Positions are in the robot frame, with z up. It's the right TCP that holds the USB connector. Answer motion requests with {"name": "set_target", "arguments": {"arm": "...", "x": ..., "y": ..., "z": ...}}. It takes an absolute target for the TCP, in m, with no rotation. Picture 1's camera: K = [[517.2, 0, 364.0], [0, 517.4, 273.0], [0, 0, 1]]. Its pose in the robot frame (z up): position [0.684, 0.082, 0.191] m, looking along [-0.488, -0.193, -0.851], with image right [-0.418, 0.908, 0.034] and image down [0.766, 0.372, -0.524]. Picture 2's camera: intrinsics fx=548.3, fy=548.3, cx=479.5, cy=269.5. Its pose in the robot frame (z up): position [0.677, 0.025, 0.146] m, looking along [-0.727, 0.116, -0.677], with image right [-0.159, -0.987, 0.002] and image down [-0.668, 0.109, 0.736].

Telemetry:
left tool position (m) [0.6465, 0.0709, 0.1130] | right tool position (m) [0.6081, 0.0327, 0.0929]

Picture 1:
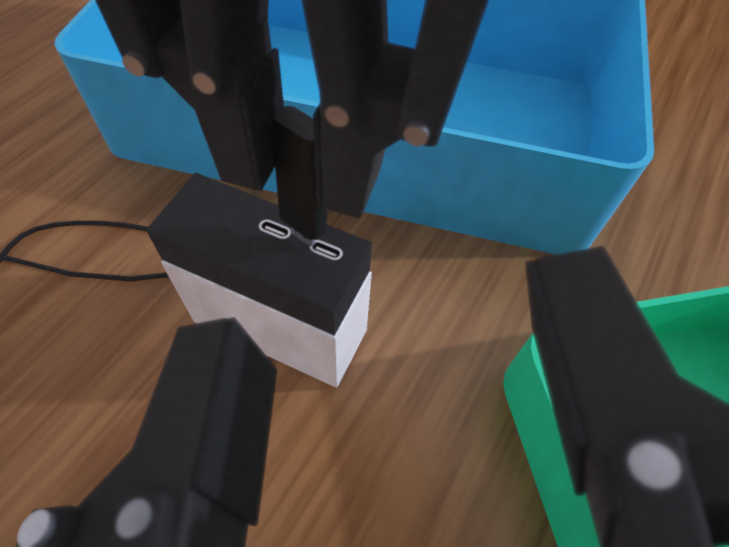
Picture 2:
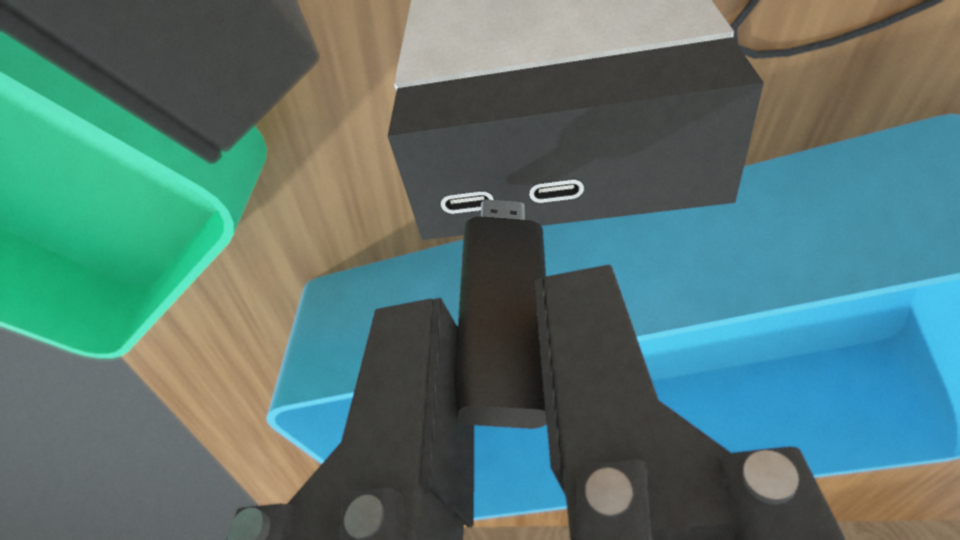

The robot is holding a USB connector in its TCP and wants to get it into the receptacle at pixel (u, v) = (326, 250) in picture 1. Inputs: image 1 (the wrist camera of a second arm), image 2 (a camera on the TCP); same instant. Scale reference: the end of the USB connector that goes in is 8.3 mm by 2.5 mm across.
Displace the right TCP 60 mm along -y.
{"name": "set_target", "arguments": {"arm": "right", "x": 0.6081, "y": -0.0273, "z": 0.0929}}

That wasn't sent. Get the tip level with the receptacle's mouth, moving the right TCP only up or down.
{"name": "set_target", "arguments": {"arm": "right", "x": 0.6081, "y": 0.0327, "z": 0.0901}}
